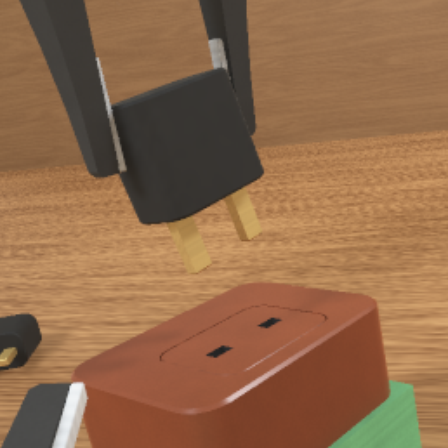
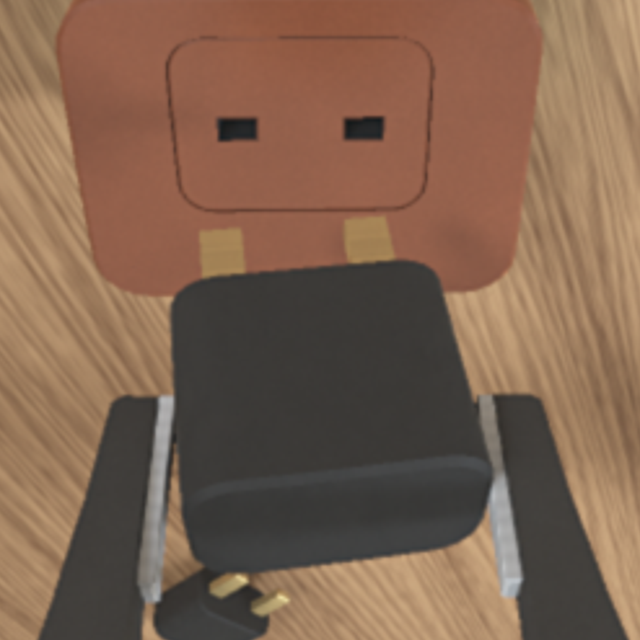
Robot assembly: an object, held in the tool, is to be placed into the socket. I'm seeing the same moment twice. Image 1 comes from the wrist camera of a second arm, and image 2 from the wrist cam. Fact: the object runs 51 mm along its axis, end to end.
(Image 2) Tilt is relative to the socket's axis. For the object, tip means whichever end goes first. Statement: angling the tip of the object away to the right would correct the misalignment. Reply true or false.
true
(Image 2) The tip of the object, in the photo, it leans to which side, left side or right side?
left
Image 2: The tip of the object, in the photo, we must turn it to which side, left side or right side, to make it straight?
right
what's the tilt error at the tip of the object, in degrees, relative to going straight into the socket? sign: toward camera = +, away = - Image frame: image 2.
+6°
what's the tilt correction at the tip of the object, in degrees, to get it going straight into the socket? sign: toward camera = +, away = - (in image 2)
-6°
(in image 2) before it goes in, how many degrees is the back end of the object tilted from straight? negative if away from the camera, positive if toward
-6°
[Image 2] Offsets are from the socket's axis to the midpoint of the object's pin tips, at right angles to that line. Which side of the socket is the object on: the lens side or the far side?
the far side
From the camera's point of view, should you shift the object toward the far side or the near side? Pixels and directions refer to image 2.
The near side
